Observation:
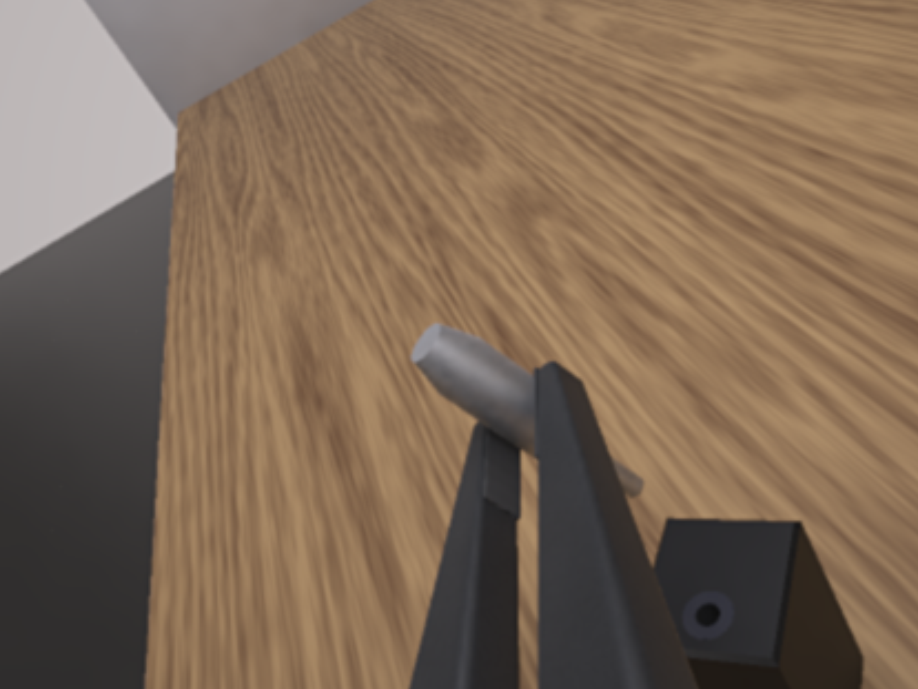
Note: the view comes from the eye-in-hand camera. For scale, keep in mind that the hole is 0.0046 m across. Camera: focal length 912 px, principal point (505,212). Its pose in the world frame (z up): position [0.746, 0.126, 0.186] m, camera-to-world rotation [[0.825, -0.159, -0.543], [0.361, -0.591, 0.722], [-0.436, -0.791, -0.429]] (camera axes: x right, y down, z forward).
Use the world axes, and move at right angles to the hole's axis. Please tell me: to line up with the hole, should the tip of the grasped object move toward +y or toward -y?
-y

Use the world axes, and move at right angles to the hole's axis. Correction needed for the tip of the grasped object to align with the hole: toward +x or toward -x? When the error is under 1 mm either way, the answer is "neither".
+x

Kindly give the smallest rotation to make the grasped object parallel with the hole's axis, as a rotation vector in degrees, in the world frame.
[-9, 21, 0]

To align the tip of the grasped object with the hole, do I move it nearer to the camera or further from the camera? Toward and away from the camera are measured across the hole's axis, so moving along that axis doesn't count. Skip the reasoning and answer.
nearer

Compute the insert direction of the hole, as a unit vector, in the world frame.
[0.00, 0.00, -1.00]

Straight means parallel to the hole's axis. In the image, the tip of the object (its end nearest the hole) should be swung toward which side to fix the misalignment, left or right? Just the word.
left

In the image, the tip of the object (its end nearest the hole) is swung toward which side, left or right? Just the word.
right
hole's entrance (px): (707,614)
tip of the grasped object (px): (637,489)
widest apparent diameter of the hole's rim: 26 px
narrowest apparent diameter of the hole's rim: 22 px
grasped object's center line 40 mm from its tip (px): (460,366)
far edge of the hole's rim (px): (702,605)
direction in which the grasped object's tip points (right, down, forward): [0.75, 0.58, 0.32]
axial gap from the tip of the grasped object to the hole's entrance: 26.0 mm
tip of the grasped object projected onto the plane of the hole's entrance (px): (690,582)
